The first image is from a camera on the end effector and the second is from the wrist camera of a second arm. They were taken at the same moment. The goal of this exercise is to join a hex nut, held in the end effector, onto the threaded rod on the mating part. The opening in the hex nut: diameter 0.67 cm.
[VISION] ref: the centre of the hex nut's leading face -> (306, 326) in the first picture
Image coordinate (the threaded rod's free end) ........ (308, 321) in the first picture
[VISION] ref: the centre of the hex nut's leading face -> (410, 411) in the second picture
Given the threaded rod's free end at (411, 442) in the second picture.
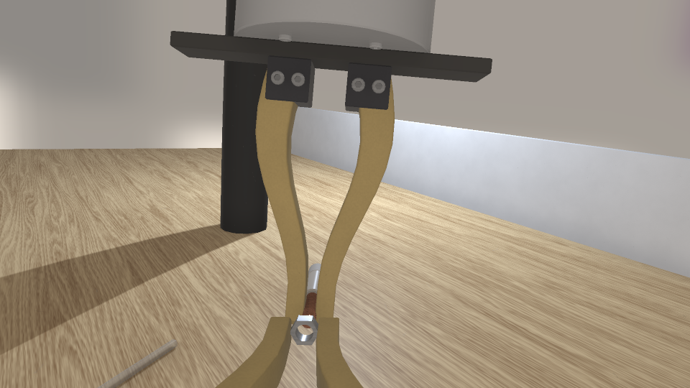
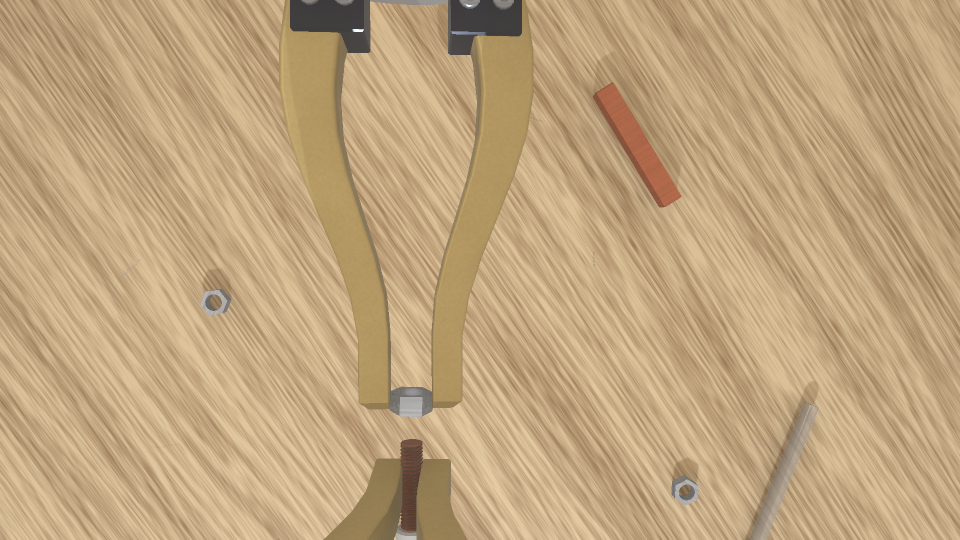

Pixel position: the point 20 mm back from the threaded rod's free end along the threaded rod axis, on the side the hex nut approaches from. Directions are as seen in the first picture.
(303, 348)
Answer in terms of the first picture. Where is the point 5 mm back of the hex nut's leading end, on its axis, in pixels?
(304, 332)
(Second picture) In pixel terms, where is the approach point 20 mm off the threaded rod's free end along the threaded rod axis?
(410, 365)
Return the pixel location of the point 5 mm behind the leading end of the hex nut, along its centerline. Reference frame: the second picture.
(411, 392)
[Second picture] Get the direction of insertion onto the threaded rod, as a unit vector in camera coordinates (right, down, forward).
[0.00, 1.00, 0.04]
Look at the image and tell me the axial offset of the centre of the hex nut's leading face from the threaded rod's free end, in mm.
8.7
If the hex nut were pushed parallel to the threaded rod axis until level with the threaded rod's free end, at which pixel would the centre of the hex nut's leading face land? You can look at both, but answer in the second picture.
(411, 444)
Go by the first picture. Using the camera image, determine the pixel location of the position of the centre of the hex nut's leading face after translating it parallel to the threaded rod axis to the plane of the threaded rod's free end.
(308, 316)
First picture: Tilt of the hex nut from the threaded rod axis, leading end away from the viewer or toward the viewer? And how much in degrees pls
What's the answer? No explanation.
2° away
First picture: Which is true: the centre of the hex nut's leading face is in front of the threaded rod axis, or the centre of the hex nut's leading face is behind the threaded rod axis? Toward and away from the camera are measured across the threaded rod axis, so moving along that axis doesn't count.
in front
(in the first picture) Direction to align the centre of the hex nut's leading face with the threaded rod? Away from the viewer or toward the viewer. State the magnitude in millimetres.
2.4 mm away
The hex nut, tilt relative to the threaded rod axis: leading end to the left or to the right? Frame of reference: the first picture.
right
